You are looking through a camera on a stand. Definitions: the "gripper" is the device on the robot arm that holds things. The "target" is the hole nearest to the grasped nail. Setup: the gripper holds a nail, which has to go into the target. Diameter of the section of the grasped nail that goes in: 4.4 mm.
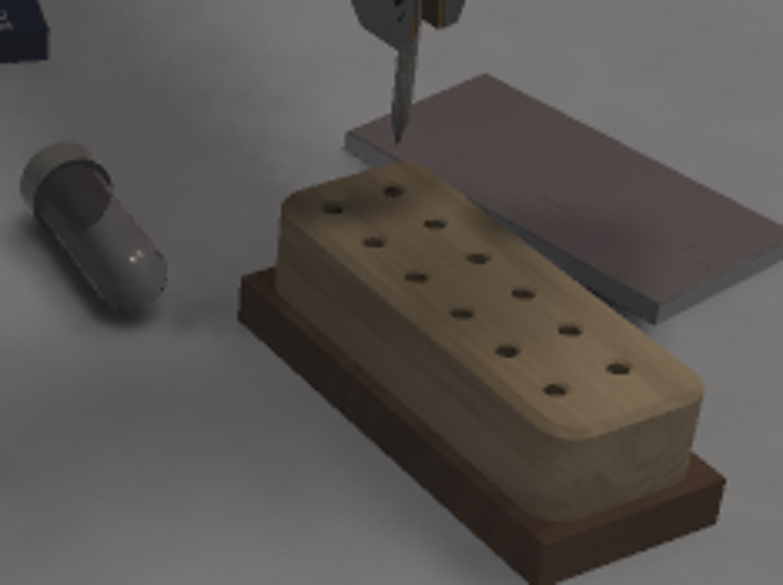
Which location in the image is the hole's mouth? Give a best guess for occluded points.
(392, 189)
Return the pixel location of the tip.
(397, 144)
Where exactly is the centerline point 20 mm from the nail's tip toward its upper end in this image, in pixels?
(406, 64)
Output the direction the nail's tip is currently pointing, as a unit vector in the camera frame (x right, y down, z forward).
[0.01, 0.74, 0.67]
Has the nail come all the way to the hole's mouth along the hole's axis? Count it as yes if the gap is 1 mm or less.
no
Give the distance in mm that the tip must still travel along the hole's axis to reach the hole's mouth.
11.5 mm
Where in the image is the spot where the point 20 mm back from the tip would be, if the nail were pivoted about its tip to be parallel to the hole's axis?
(406, 64)
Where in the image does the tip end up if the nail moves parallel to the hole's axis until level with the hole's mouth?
(392, 189)
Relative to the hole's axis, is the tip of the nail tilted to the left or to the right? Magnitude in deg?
0°
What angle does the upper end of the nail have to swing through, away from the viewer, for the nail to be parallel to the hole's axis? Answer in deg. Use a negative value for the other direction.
0
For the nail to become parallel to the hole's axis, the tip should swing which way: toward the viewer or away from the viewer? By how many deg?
0°
